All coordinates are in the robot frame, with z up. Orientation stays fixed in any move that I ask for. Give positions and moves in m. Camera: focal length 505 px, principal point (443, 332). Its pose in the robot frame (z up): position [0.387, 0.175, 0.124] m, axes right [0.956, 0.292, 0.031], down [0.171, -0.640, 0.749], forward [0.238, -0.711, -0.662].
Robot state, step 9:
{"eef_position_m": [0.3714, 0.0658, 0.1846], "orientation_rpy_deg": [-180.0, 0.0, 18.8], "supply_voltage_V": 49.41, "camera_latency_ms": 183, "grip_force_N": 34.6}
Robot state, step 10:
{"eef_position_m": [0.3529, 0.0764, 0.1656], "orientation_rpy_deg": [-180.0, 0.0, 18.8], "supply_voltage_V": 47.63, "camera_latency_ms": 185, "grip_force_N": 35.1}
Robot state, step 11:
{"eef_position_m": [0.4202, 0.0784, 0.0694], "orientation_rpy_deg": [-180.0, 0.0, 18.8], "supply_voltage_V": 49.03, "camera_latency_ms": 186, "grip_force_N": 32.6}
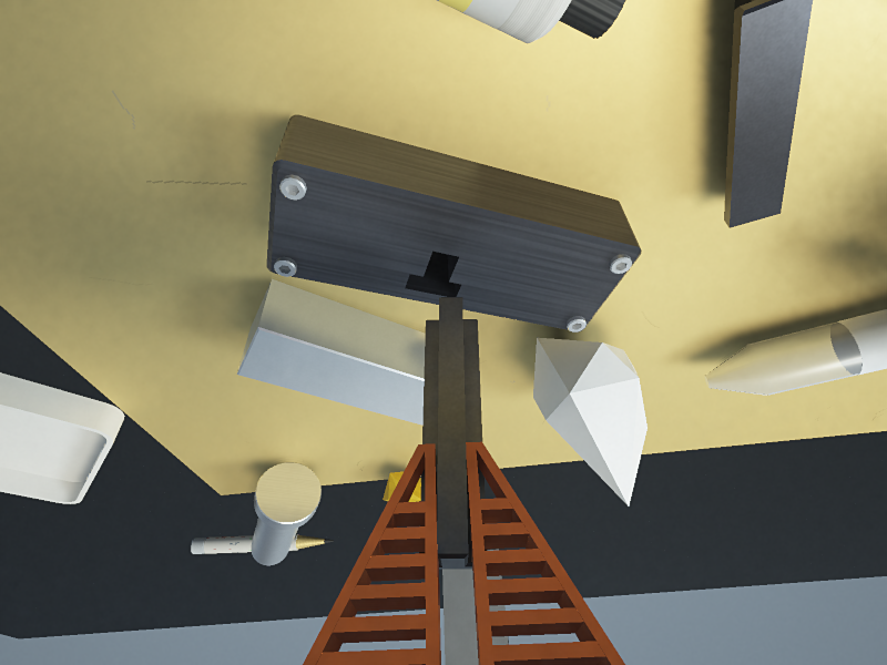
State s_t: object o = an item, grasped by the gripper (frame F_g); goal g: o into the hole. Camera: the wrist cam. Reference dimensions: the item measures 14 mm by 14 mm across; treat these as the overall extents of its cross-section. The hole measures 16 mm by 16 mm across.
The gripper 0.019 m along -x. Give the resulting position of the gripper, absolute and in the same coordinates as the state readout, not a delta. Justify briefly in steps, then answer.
Now at [0.4202, 0.0784, 0.0694]
Move by [-0.0190, 0.0000, 0.0000]
x: 0.4202 - 0.0190 = 0.4012
y: 0.0784 + 0.0000 = 0.0784
z: 0.0694 + 0.0000 = 0.0694
Final answer: [0.4012, 0.0784, 0.0694]
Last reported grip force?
32.6 N
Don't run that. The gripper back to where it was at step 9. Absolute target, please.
[0.3714, 0.0658, 0.1846]
